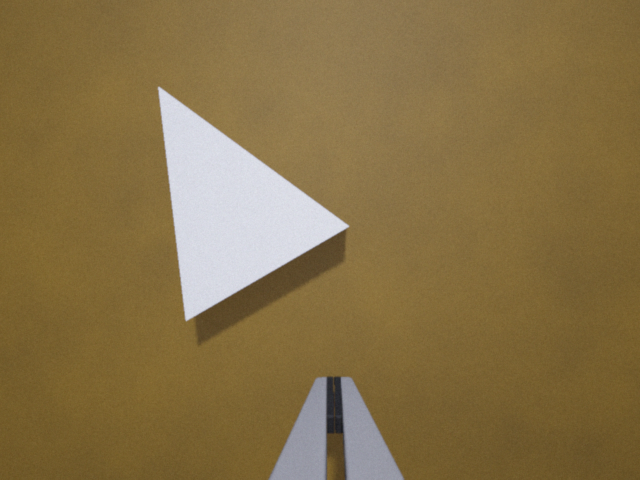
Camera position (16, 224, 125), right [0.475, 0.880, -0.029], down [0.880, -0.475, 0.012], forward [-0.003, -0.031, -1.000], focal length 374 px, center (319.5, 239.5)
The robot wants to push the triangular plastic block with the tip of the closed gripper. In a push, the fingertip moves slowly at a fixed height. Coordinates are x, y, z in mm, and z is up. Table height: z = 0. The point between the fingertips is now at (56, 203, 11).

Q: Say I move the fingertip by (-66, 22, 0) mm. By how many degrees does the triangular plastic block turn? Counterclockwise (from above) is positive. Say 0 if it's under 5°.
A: 46

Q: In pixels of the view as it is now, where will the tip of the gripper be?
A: (295, 158)

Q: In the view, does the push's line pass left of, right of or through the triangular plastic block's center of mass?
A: Right of it

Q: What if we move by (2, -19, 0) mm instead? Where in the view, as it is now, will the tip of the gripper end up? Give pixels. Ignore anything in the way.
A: (281, 417)

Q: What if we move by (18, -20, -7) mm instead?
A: (306, 451)
